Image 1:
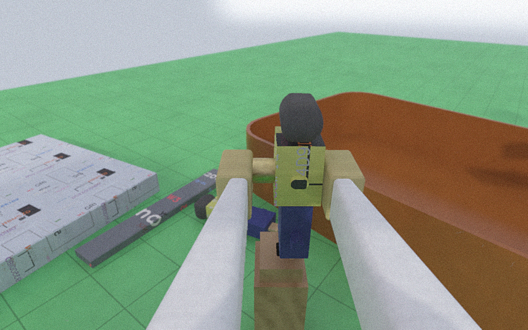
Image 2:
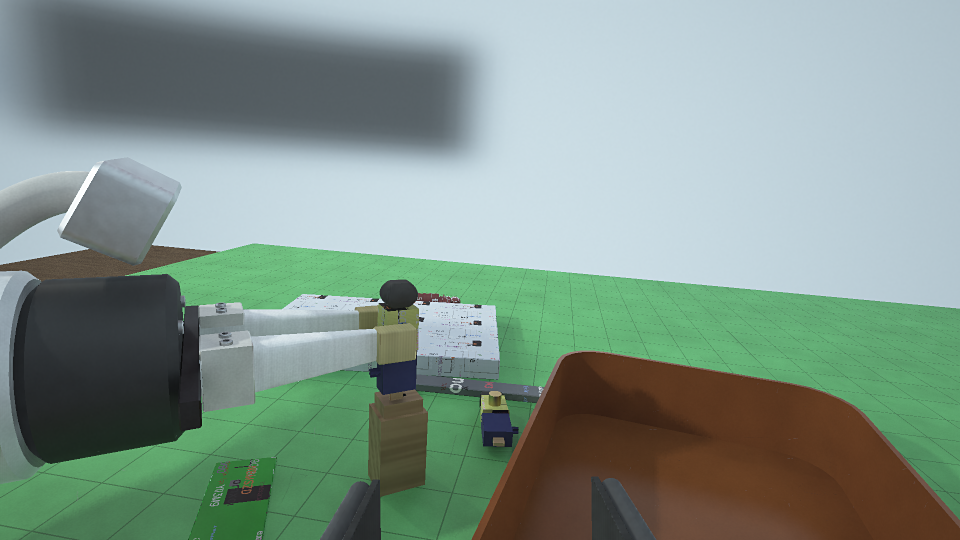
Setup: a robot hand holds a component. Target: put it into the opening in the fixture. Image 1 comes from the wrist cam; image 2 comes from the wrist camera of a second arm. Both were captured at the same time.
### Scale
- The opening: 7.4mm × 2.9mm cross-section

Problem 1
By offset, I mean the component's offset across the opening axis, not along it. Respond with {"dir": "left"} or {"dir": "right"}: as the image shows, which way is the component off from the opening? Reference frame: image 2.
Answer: {"dir": "left"}
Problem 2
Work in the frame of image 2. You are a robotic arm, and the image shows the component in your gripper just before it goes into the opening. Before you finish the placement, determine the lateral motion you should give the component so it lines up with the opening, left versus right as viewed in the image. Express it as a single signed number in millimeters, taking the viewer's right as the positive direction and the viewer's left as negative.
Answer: +1.3 mm
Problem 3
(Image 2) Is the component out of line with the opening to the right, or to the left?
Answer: left
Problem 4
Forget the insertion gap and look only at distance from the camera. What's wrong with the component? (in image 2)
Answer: Too close to the camera.
